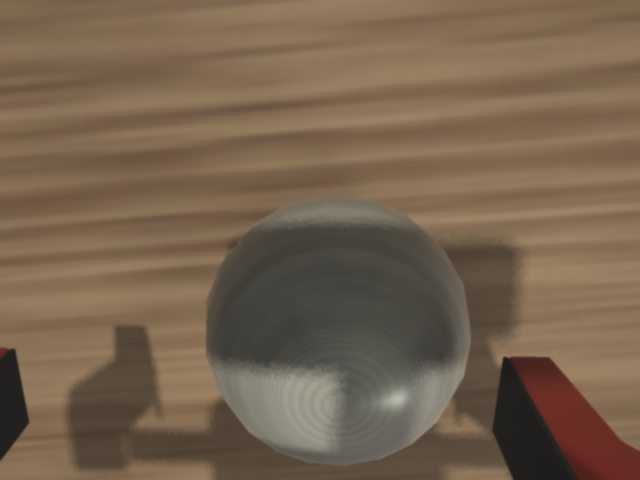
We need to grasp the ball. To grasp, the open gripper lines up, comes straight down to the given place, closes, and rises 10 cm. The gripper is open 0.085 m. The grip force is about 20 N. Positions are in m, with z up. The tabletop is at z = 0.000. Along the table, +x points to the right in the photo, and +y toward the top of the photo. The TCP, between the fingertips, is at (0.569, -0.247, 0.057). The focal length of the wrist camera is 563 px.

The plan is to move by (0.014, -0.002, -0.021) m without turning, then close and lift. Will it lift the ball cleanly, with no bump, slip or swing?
Yes

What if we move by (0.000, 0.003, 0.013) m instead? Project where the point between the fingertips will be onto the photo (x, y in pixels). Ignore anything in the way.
(250, 422)

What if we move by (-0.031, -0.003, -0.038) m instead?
(152, 308)

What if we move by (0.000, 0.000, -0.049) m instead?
(279, 279)
